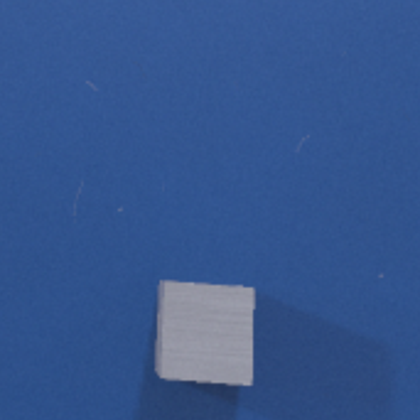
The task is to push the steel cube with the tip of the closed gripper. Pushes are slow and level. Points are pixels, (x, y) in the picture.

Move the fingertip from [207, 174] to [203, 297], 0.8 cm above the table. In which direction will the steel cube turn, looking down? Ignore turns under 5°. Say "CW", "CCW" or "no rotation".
no rotation
